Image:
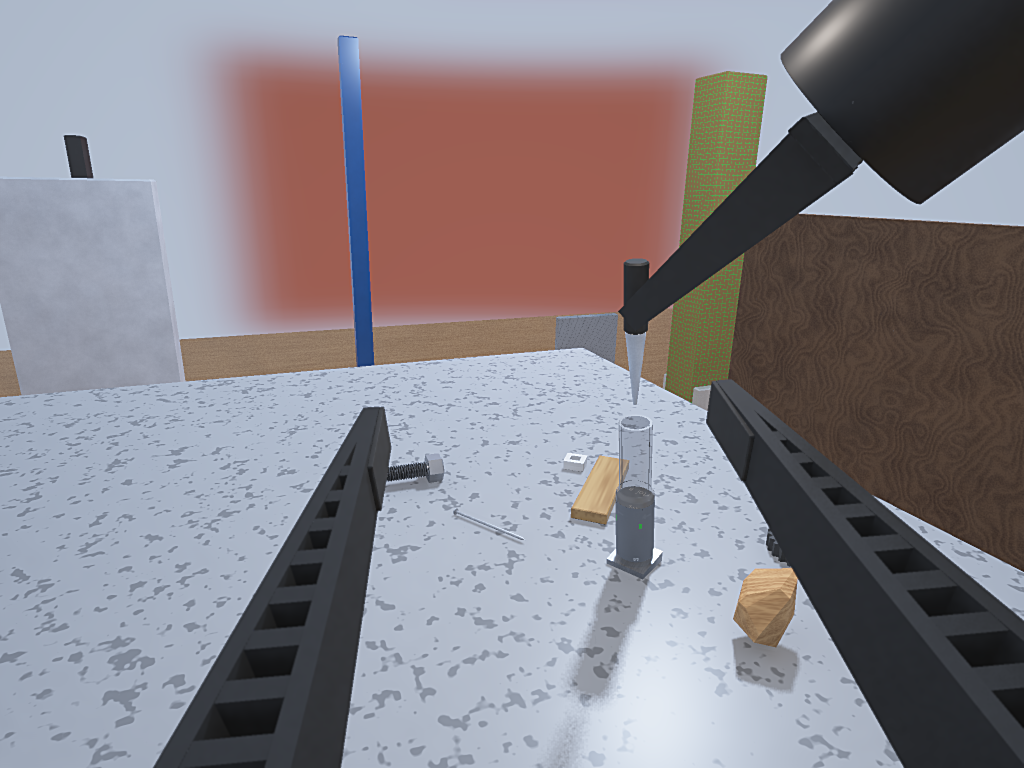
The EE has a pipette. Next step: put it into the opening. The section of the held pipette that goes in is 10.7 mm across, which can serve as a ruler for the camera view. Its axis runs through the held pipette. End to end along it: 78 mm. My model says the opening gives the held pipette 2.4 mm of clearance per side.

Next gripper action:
It's lined up and straight, so guide it straight in.
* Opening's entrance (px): (635, 422)
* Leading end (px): (635, 404)
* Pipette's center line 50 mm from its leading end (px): (635, 315)
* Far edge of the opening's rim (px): (635, 415)
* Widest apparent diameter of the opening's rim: 29 px
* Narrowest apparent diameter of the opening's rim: 13 px
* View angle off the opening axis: 62 degrees
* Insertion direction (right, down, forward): [0.08, 0.91, 0.40]
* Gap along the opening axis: 11.5 mm
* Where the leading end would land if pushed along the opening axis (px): (634, 423)
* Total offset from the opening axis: 0.8 mm
